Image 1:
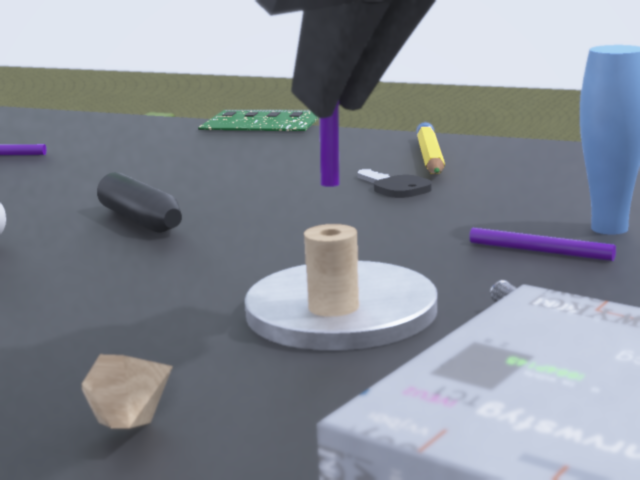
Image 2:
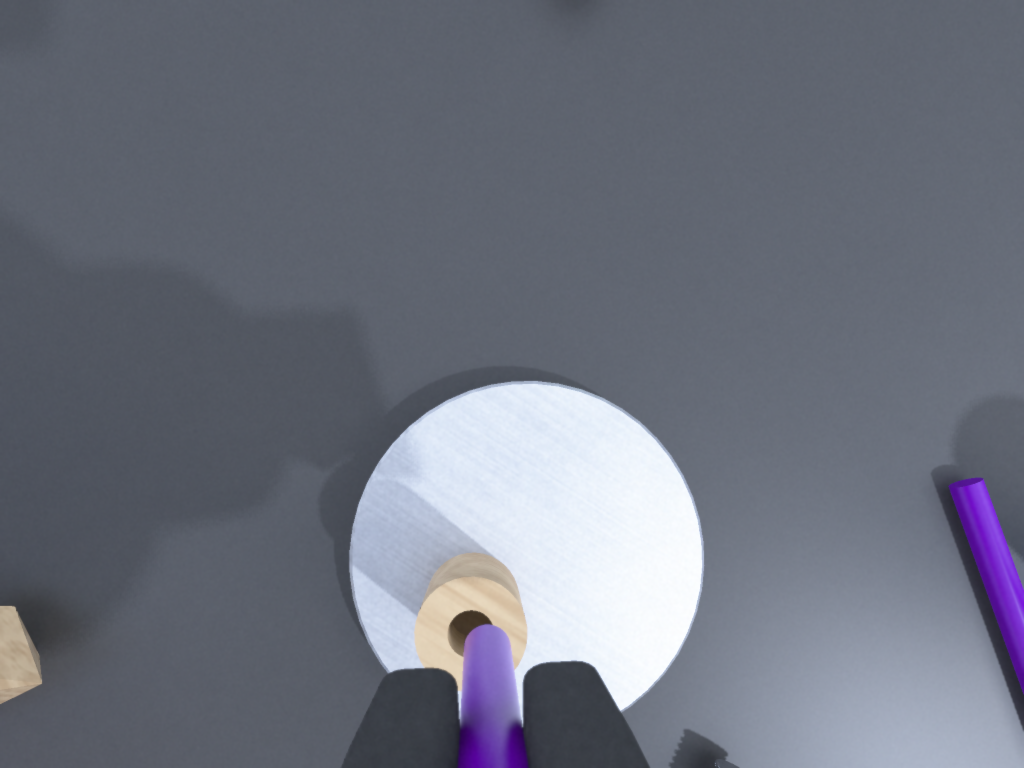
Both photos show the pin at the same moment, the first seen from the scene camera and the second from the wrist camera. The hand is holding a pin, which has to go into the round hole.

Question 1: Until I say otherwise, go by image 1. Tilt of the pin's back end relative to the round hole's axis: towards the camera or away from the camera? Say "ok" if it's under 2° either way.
ok
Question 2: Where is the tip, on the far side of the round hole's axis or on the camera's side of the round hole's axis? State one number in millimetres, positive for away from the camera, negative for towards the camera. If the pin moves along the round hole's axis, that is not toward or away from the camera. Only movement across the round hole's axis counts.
3
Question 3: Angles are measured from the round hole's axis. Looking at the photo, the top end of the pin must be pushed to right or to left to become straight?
left
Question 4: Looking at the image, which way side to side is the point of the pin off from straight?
Left
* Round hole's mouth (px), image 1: (330, 232)
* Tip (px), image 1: (329, 184)
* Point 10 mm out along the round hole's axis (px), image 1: (329, 202)
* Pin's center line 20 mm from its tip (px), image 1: (329, 122)
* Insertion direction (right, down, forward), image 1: [0.04, 0.95, 0.32]
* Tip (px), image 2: (487, 648)
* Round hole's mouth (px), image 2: (471, 634)
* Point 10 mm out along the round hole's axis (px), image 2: (470, 652)
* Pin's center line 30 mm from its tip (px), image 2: (491, 746)
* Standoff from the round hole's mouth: 15 mm
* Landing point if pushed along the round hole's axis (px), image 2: (486, 621)
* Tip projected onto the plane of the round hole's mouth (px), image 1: (331, 229)
